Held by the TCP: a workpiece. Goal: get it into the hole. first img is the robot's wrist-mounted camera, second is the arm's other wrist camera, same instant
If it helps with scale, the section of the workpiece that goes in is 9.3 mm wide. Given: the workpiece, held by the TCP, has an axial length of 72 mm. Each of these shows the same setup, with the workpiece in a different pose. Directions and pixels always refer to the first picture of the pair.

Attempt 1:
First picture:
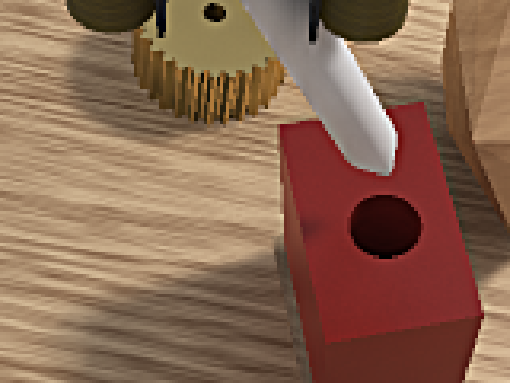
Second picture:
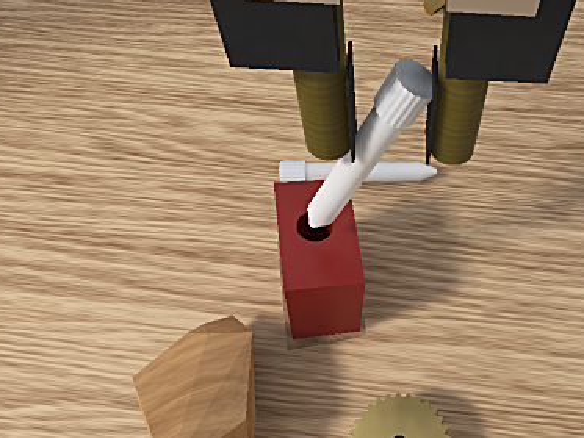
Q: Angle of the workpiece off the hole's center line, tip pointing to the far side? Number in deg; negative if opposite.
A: 3.1
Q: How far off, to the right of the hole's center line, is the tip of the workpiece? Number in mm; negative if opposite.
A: -0.8
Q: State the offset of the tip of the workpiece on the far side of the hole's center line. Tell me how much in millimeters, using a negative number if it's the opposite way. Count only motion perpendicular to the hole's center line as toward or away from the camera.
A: 5.5
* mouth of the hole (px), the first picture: [385, 225]
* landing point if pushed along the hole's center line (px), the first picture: [383, 198]

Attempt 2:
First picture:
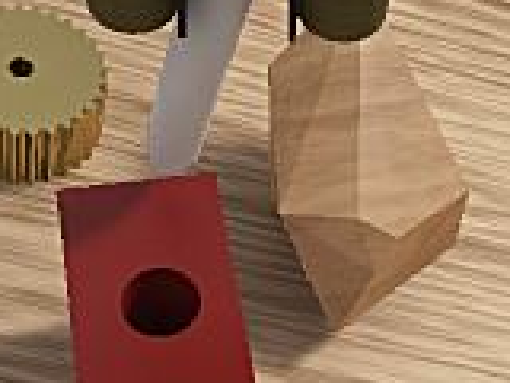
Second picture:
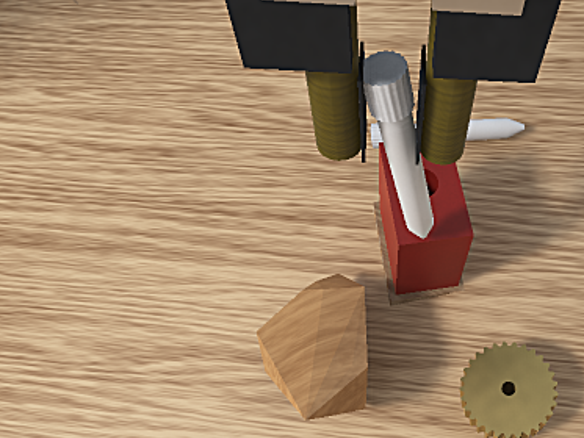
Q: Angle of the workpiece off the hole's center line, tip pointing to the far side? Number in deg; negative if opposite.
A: 5.2
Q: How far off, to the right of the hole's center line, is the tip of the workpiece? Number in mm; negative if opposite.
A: 2.3
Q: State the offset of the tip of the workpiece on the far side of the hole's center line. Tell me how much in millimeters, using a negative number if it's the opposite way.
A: 23.7
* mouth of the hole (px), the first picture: [160, 302]
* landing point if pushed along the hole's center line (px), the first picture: [164, 181]

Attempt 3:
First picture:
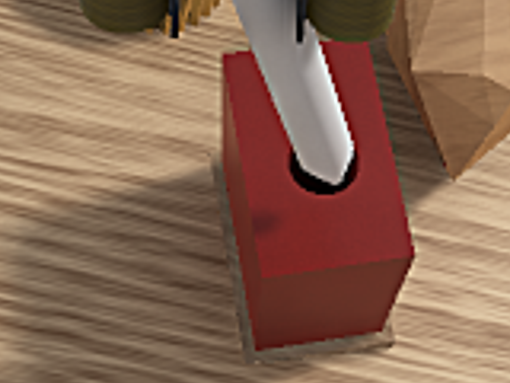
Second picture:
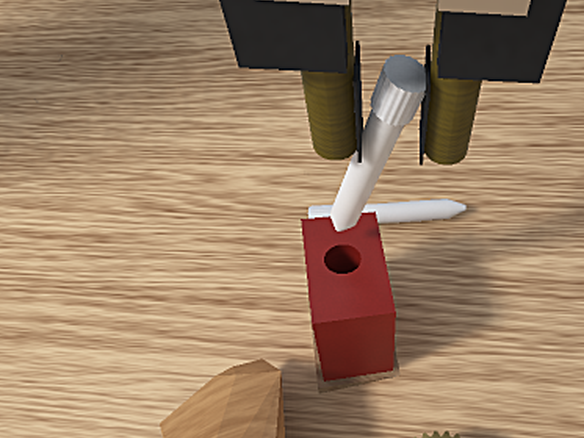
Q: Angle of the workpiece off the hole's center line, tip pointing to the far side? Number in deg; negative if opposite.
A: -4.3
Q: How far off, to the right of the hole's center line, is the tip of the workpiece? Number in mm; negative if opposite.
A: 2.6
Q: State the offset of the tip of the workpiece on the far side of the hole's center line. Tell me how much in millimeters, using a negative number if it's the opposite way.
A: -6.6
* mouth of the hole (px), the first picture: [323, 162]
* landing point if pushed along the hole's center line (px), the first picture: [331, 197]

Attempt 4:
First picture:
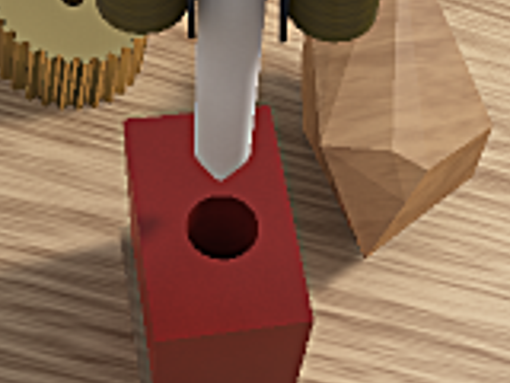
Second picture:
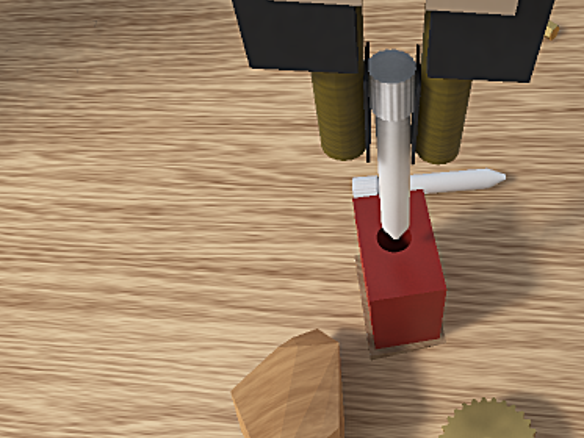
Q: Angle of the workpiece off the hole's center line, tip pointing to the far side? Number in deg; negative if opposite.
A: 0.0
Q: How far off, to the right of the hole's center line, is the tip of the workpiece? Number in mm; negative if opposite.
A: -1.0
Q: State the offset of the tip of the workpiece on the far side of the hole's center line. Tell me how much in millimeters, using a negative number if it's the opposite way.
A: 5.5
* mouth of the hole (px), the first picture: [222, 227]
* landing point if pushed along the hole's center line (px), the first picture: [218, 199]
